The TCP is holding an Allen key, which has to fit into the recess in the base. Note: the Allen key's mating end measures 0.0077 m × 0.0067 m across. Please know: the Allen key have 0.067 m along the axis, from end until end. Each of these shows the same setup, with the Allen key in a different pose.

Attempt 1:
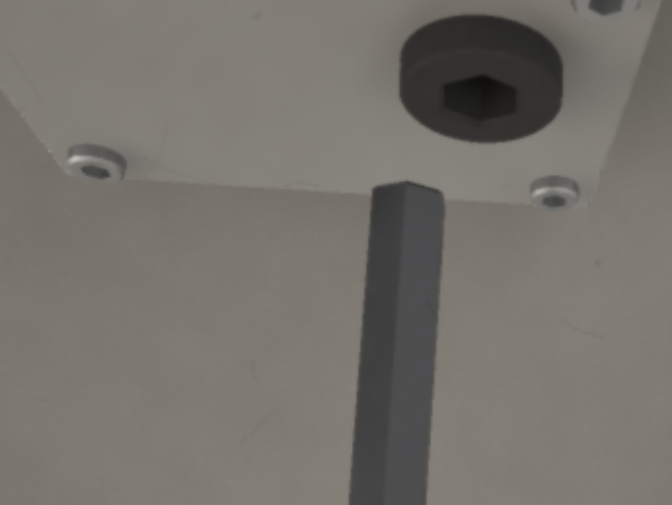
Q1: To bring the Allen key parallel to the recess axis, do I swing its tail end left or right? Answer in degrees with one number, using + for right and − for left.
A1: 2
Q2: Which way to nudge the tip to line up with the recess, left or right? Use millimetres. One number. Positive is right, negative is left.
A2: 7
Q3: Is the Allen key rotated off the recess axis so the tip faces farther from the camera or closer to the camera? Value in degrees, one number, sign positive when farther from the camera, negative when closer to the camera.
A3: -5
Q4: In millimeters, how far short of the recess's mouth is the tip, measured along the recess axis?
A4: 10 mm

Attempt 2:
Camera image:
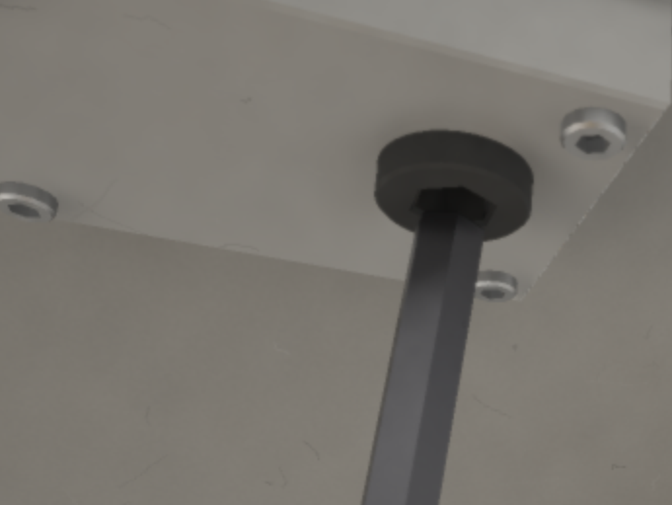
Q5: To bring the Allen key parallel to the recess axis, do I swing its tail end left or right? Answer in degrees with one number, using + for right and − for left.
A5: 5
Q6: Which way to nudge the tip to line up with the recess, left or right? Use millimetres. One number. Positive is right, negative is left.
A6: 0
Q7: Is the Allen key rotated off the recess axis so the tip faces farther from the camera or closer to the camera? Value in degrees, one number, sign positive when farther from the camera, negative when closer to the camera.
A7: 3
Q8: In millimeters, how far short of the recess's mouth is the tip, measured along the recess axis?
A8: 1 mm

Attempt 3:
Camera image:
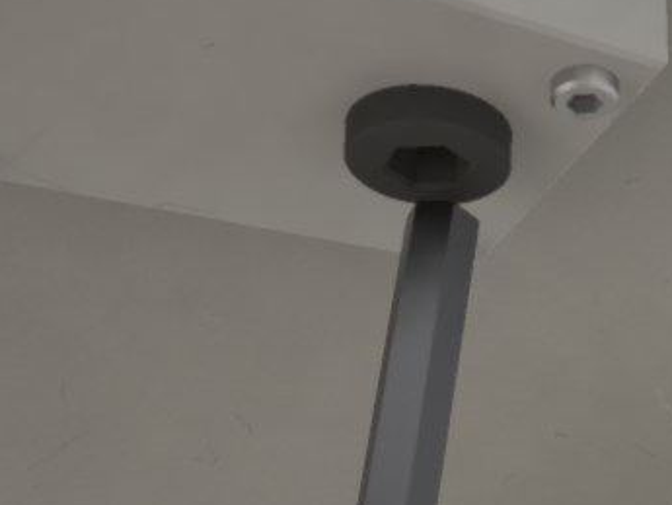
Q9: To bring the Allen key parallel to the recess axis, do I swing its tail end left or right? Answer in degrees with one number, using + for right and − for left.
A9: 7
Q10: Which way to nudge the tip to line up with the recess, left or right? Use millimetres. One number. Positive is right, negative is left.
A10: -2
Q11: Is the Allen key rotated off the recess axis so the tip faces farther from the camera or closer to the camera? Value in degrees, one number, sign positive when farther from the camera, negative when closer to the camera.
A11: 1
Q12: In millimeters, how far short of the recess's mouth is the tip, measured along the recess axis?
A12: 3 mm

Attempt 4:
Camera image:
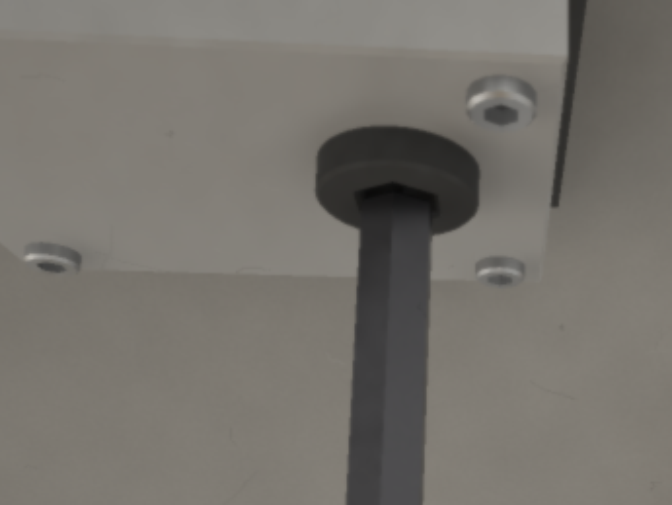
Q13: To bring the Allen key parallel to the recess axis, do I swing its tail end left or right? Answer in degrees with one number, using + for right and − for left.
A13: 0
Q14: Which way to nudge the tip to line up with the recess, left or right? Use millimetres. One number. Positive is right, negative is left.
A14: 0
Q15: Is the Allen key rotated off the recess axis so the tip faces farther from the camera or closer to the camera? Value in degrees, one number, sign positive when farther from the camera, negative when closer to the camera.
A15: 0
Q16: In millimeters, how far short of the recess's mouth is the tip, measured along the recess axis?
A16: 0 mm

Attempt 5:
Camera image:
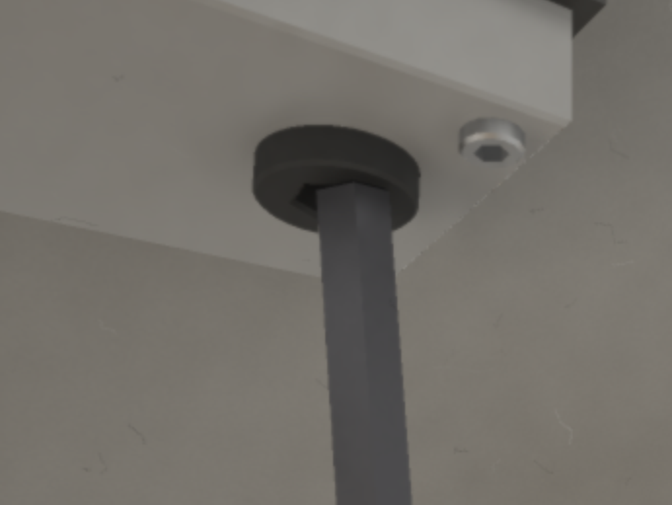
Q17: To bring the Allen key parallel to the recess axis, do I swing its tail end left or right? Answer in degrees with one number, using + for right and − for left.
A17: -7
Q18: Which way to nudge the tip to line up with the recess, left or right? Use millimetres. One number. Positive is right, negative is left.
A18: -1
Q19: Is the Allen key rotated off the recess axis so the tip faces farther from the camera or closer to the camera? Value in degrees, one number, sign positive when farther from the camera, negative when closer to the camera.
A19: -4
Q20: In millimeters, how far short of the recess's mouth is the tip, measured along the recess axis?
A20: 1 mm

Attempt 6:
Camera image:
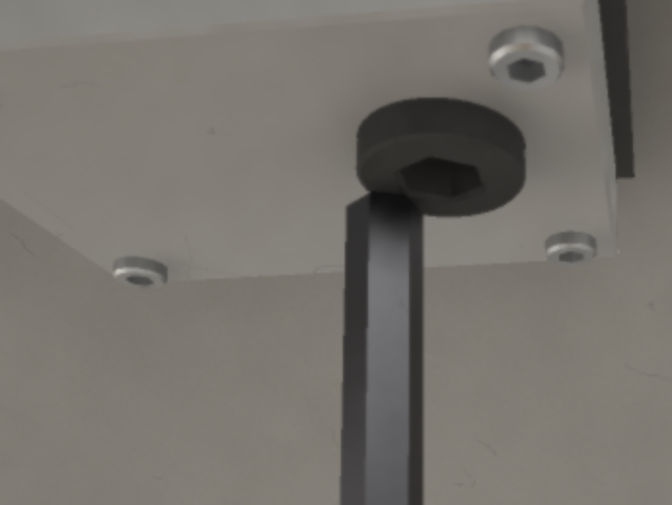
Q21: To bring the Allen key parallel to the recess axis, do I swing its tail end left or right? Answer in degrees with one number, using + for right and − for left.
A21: -1
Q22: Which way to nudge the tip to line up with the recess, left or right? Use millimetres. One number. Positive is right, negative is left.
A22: 5
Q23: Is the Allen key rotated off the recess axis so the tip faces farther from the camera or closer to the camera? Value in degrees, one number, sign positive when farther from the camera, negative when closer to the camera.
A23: 0
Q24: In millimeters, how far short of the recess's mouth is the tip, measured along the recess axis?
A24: 1 mm

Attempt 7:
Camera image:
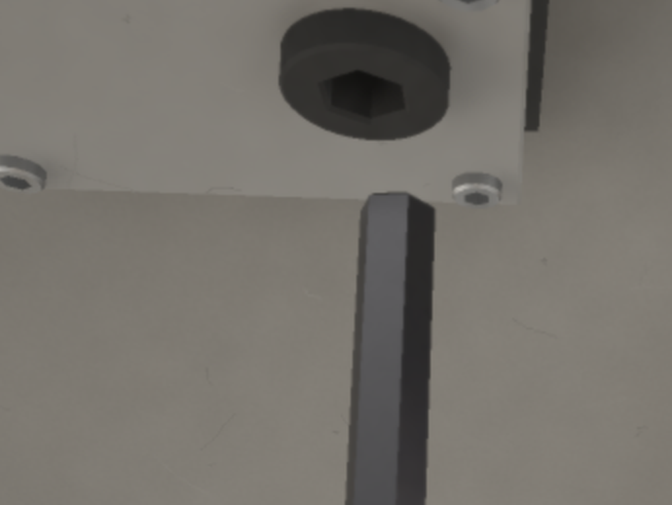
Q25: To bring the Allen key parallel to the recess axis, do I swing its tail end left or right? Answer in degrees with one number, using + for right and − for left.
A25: 0
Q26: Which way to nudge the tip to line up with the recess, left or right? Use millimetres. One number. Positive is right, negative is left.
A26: -4
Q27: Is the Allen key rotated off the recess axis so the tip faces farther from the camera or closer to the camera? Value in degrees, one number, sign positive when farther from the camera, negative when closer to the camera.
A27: 0
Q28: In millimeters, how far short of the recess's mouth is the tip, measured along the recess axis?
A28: 9 mm

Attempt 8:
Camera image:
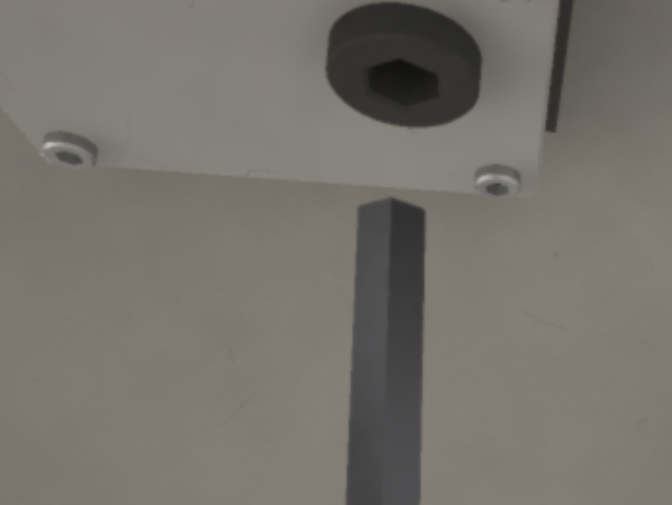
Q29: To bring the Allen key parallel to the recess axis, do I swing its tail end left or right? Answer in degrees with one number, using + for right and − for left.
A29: -3
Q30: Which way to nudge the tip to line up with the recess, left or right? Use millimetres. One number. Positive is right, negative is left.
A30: 0
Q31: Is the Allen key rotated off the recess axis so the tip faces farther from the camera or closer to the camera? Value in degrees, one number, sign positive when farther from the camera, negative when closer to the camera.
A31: 2
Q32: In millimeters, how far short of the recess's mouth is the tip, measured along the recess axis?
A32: 15 mm
